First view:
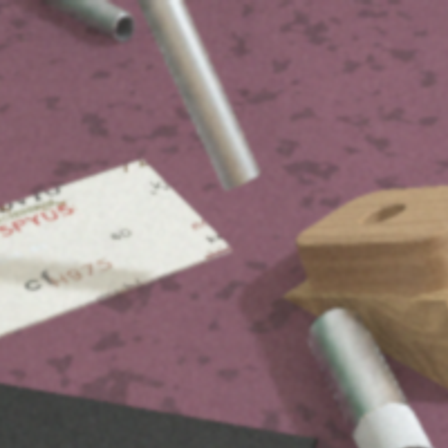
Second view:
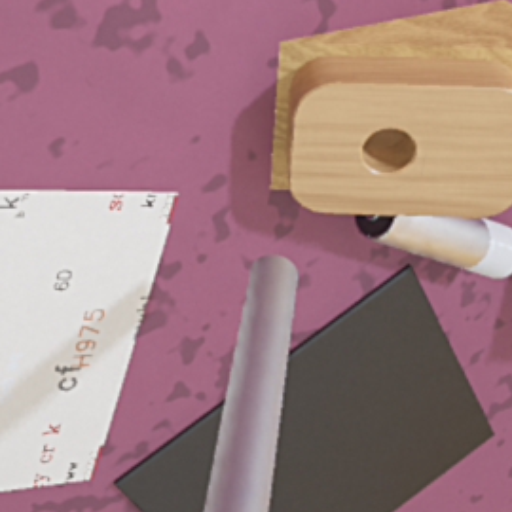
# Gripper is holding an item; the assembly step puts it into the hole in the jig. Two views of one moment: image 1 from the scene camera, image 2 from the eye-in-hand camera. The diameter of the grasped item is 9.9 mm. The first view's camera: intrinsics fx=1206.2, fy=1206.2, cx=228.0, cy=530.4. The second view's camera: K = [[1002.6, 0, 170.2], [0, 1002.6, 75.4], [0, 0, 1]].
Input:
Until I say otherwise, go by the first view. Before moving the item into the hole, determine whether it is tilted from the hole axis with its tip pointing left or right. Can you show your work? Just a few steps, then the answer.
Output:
Tip at [242, 181]
30 mm back along its center line: [189, 66]
If it were straight, that would be at [200, 62]
The difference has a component of 12.0 px left
At about 4.16 px/mm, that's 12.0 / 4.16 = 2.9 mm
Its tail end leans asin(2.9 / 30) = 6° that way, so its tip points right
Answer: right
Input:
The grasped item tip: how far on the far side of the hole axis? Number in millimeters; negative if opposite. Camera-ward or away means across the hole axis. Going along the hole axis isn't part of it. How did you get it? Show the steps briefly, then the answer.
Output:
The first view: tip at [242, 181], hole at [382, 214]
The second view: tip at [273, 273], hole at [388, 151]
Let g be the gap along the axis, d the offset away from the first view's camera, and s the offset to the right in the first view
s ≈ -30.5 mm
In the first view it looks 18.9 mm out along the axis: 0.96 g + 0.27 d + 0.01 s = 18.9
In the second view it looks 19.1 mm out along the axis: 0.56 g - 0.71 d - 0.43 s = 19.1
Solving: g = 18.3 mm, d = 6.0 mm
Answer: 6.0
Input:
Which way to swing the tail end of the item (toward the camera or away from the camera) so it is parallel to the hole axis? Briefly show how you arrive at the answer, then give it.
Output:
If it were straight, the item would be seen about 78° from end-on
It's seen about 84° from end-on
Its tail end leans 84 - 78 = 6° away from the camera, so its tip points toward the camera
Answer: toward
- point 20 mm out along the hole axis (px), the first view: [359, 136]
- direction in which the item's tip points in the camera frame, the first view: [0.43, 0.83, 0.35]
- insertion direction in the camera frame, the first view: [0.34, 0.82, 0.46]
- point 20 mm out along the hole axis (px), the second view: [402, 206]
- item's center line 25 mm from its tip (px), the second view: [260, 358]
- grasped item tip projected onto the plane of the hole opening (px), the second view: [270, 220]
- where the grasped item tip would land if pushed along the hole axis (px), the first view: [266, 249]
